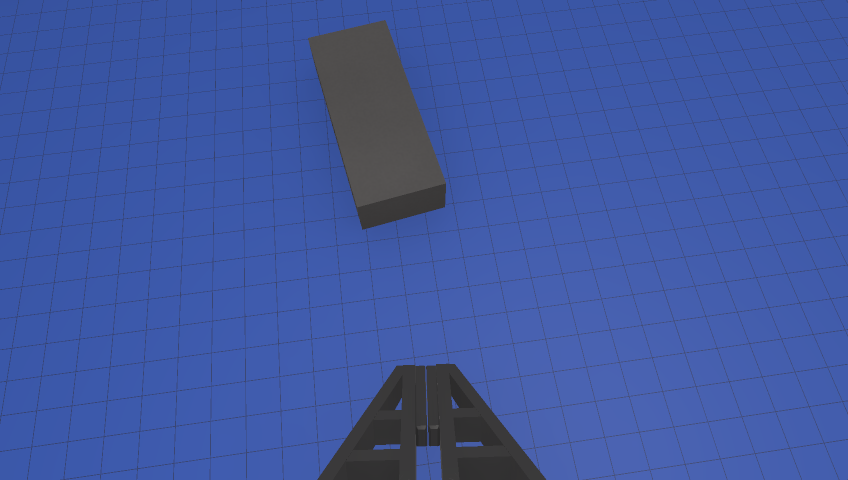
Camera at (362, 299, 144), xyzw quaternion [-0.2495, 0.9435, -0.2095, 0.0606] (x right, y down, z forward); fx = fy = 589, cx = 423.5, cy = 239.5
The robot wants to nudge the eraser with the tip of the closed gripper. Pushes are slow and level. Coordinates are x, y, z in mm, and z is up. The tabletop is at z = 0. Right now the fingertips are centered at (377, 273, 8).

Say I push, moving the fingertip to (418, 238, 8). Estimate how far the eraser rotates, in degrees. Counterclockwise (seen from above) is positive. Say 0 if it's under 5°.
-8

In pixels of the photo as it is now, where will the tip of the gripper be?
(356, 184)

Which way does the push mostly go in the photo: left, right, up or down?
up

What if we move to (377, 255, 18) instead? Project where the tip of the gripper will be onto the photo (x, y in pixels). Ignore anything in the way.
(465, 293)

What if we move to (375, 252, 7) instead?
(475, 304)

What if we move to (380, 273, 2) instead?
(414, 373)

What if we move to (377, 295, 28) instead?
(367, 452)

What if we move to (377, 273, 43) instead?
(424, 330)

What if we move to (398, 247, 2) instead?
(406, 253)
